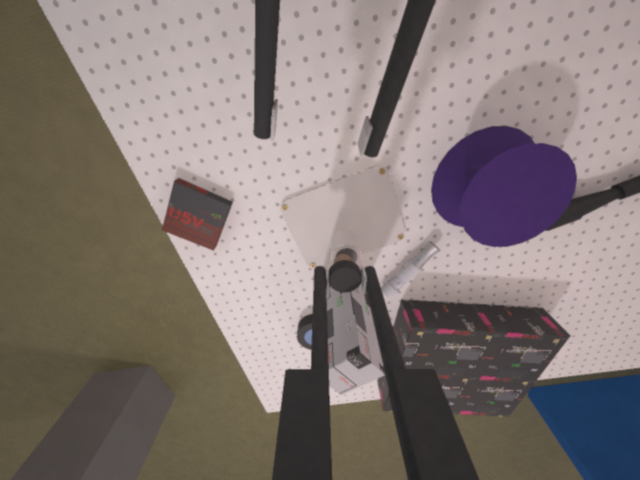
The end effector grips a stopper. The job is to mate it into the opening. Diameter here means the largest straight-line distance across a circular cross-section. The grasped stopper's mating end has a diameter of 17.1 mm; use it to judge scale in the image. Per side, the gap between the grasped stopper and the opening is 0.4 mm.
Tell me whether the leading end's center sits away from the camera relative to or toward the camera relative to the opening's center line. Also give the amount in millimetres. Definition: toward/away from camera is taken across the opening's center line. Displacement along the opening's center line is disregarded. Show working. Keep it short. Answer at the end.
Leading end at (342, 261), opening at (346, 257)
Gap along the axis ≈ 9.5 mm
Pushed straight in, it lands at (341, 255)
Its miss has a component of 3.1 px toward the camera
Scale that way ≈ 1.04 px/mm
Offset = 3.1 / 1.04 = 3.0 mm
So: 3.0 mm toward
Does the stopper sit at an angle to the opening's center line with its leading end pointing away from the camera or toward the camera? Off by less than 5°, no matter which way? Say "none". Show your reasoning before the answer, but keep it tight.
If it were straight, the stopper would be seen about 34° from end-on
It's seen about 34° from end-on
Its back end leans 34 - 34 = 0°
So: none
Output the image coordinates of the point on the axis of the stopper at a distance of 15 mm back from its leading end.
(344, 273)
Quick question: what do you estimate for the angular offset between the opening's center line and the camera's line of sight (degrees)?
34
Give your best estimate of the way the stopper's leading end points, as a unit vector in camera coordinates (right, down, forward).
[0.00, -0.49, 0.87]
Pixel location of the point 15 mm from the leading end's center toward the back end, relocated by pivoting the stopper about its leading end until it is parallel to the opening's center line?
(344, 273)
